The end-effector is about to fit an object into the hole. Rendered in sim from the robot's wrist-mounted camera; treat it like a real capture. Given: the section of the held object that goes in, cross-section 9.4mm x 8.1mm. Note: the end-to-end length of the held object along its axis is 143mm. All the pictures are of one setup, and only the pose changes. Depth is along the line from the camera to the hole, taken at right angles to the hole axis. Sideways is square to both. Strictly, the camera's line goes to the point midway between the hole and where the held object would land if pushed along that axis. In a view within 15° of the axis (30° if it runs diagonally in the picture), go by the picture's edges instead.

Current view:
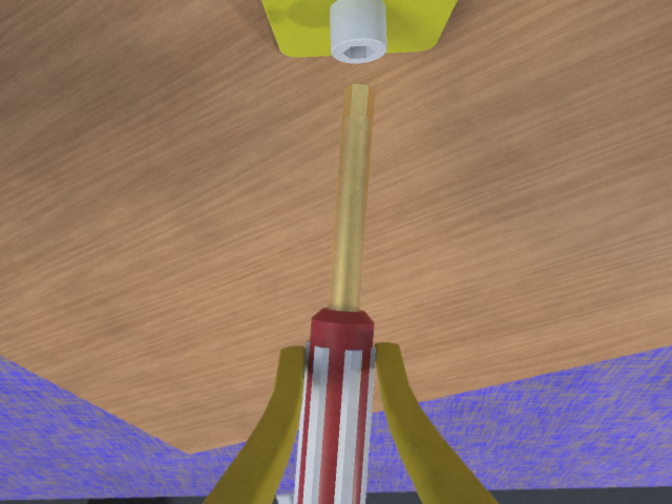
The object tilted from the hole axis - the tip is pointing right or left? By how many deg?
right, 6°
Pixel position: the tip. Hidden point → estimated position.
(359,88)
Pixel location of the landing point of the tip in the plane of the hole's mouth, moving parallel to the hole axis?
(358,52)
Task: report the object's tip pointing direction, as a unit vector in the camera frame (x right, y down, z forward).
[0.07, -1.00, 0.04]

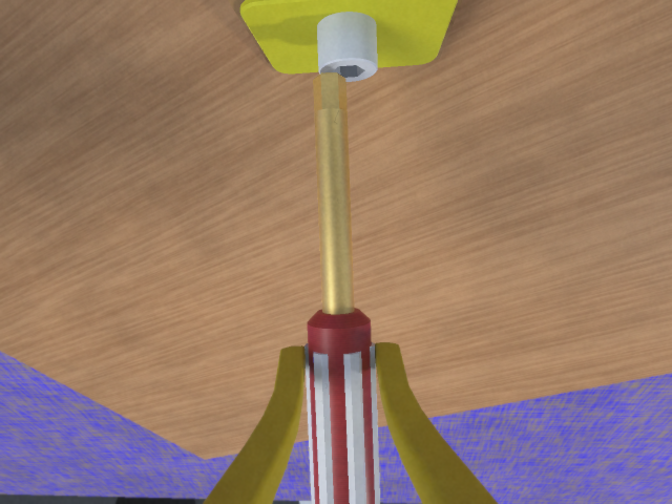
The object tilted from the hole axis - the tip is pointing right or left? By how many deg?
0°
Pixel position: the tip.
(329,77)
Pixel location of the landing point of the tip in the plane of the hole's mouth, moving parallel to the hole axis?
(329,70)
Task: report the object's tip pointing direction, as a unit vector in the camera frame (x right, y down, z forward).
[-0.04, -1.00, -0.06]

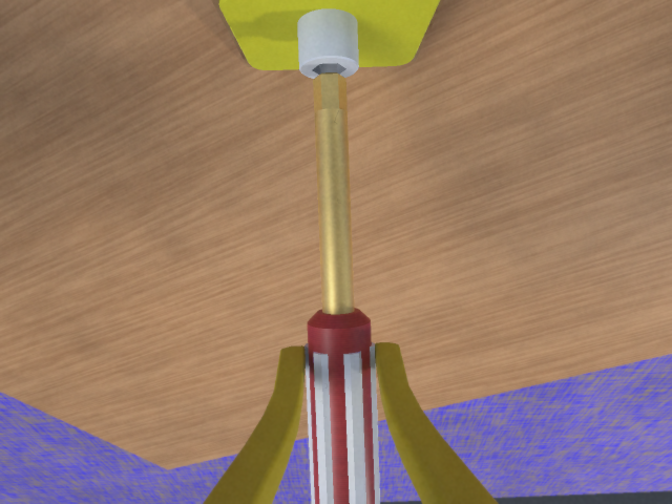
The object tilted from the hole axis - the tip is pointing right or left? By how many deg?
0°
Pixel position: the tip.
(329,77)
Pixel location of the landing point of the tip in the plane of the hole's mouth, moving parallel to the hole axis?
(329,69)
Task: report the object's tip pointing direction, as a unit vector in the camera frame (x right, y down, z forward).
[-0.04, -1.00, -0.06]

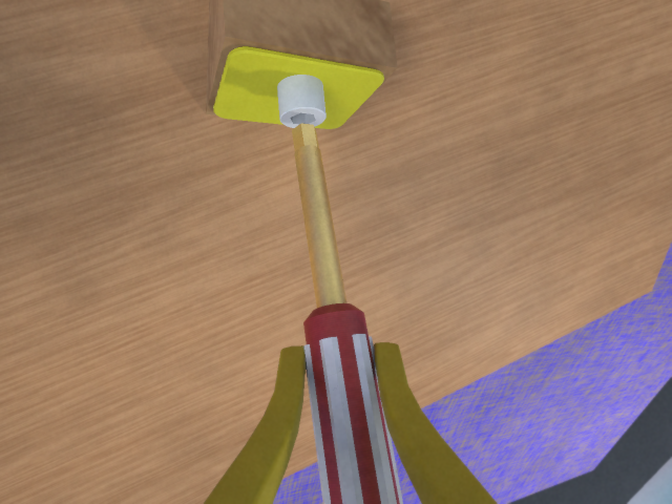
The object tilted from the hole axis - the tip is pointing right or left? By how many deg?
left, 3°
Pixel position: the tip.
(304,130)
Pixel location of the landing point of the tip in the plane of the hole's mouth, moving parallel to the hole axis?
(303,119)
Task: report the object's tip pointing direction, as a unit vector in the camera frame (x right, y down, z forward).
[-0.16, -0.92, 0.35]

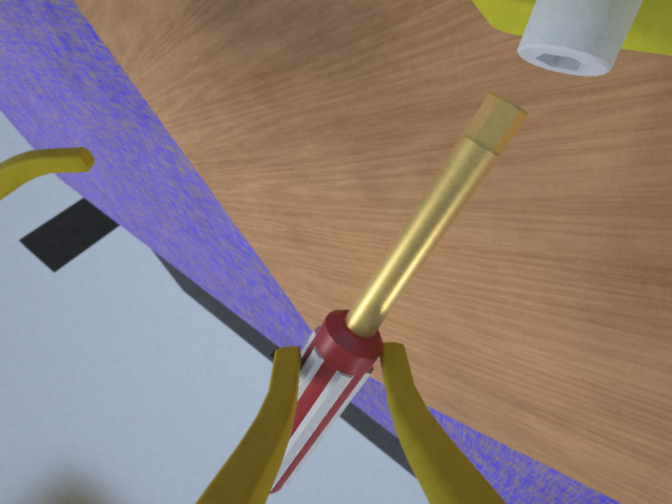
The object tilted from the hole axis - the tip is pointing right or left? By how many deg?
right, 13°
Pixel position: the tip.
(510,101)
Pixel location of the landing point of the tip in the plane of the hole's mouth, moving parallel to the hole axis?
(526,60)
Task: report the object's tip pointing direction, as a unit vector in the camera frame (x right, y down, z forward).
[0.45, -0.78, -0.44]

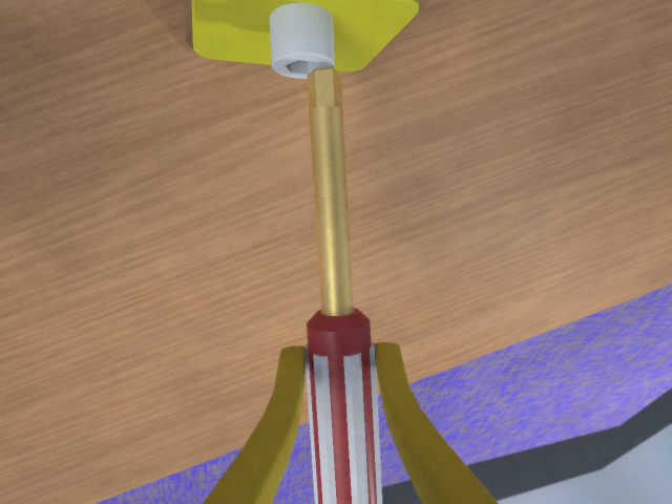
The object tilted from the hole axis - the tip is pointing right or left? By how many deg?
left, 1°
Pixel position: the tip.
(323,72)
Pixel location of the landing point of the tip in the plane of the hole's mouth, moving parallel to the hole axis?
(323,69)
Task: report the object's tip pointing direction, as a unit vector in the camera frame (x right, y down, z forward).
[-0.06, -0.99, -0.11]

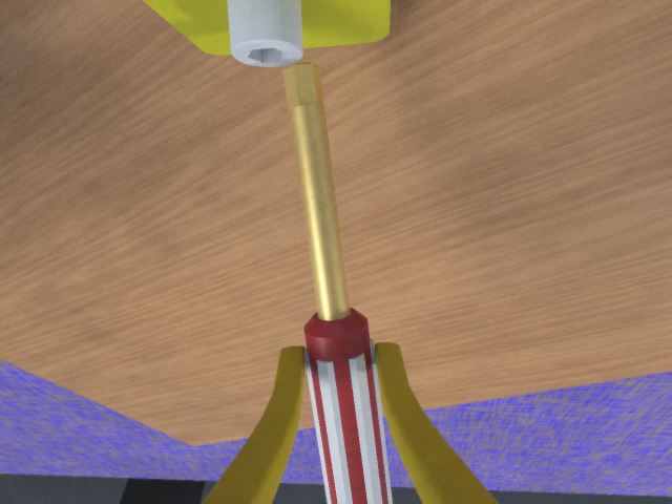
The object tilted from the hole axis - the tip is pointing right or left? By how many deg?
left, 5°
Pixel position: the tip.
(300,66)
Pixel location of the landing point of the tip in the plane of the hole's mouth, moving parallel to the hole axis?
(300,63)
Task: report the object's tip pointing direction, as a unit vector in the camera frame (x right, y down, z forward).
[-0.12, -0.97, -0.22]

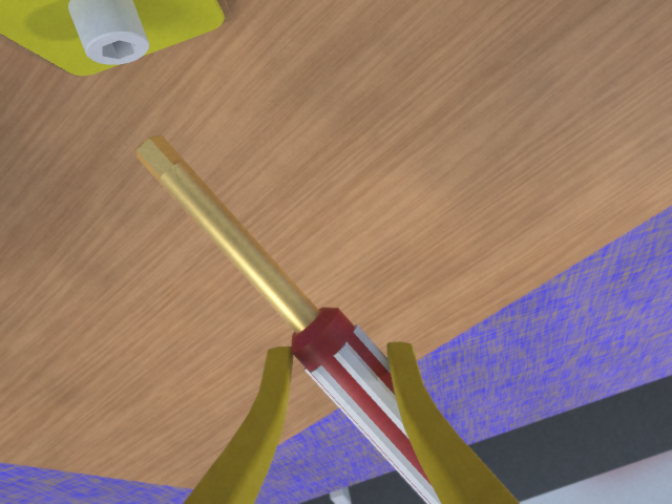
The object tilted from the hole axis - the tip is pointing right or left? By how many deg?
left, 21°
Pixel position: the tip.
(148,145)
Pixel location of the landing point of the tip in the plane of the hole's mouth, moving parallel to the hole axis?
(108,43)
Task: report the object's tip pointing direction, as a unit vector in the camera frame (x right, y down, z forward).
[-0.66, -0.75, -0.09]
